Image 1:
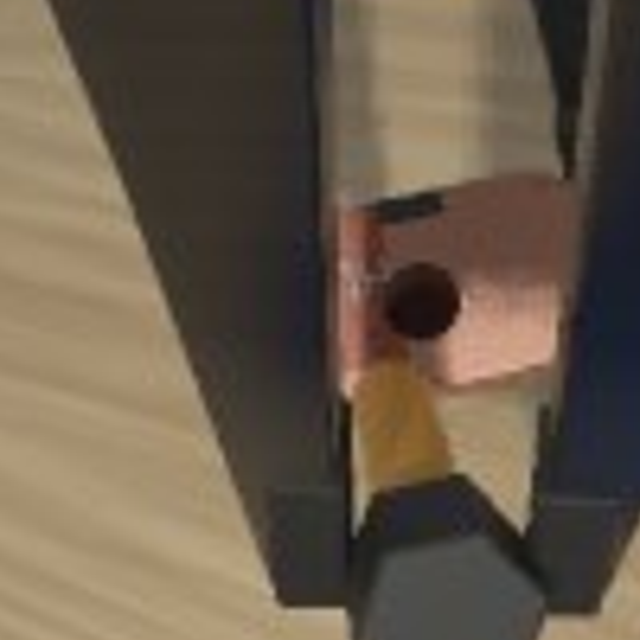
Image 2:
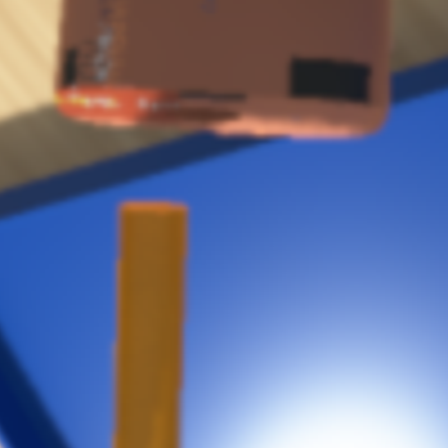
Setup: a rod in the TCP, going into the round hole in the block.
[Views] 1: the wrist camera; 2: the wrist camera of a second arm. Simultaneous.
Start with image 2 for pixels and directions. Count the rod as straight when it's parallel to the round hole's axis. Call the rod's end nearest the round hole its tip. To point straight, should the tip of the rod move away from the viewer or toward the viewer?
away
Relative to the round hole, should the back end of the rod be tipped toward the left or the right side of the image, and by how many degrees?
Toward the left side, 2 degrees
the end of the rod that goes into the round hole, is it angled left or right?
left
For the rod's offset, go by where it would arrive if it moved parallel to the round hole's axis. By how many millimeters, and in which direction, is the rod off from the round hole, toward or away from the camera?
11.2 mm away from the camera
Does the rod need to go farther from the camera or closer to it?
Closer to the camera, by 11.2 mm.
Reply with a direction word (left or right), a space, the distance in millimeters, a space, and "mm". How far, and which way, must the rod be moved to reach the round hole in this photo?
right 5.6 mm
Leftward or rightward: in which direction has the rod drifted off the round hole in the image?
Leftward
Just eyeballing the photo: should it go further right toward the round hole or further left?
It should go further right.
